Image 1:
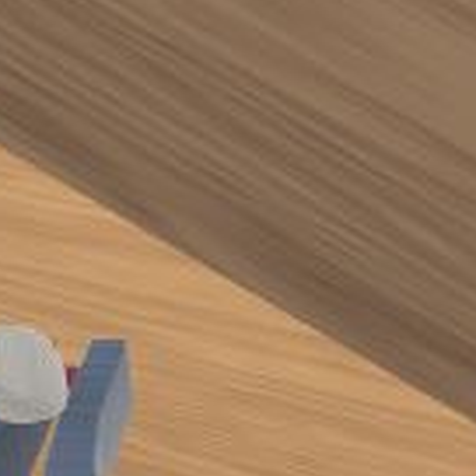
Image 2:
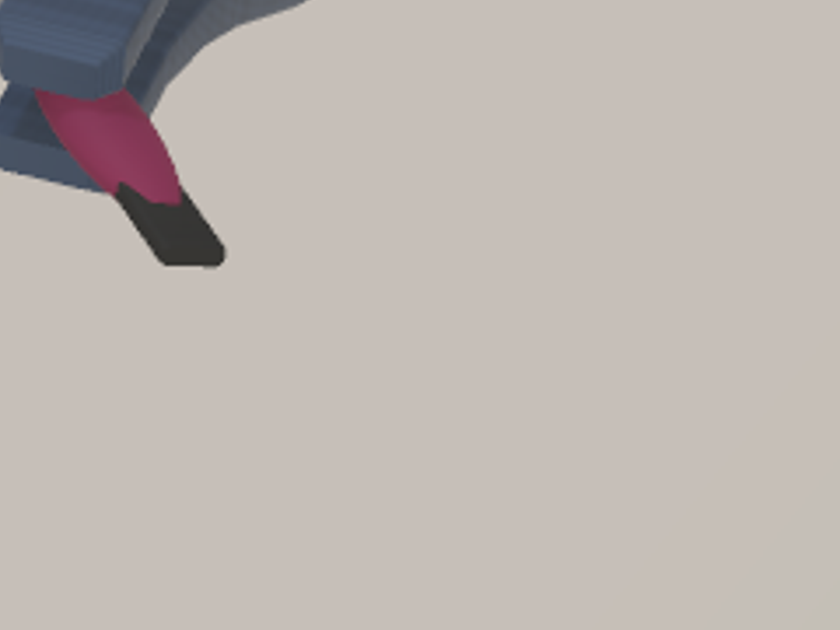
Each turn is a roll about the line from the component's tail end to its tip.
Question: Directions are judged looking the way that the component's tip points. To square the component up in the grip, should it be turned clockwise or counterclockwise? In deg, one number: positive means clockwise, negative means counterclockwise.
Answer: 13
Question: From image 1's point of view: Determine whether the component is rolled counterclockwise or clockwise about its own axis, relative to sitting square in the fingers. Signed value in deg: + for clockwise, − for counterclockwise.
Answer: -13
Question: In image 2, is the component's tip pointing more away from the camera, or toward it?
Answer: Toward
